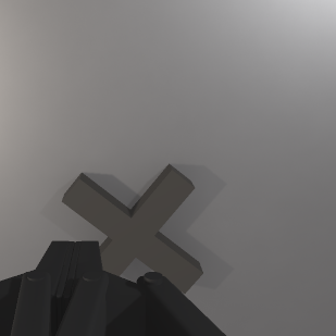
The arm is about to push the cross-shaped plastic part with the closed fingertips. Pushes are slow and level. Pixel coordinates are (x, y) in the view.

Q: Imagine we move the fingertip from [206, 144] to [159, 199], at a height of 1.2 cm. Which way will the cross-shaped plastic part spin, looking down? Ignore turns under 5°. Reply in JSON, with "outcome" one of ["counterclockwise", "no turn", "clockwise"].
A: {"outcome": "no turn"}
